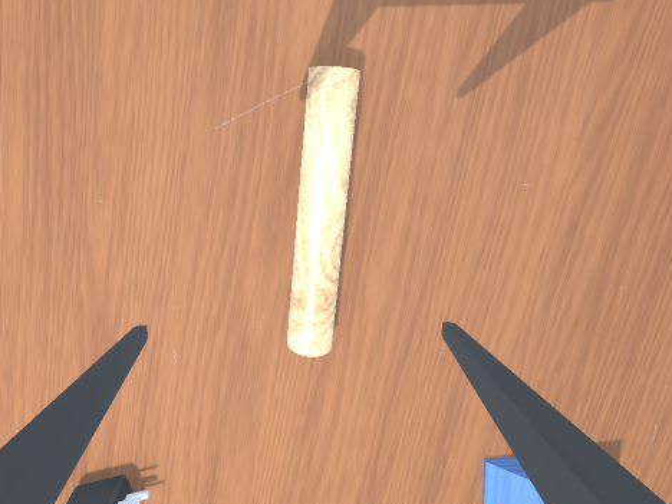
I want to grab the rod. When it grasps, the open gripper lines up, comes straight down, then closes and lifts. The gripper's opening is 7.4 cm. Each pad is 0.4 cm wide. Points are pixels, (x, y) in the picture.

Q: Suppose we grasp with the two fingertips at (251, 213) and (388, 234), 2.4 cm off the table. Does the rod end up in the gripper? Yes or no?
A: No
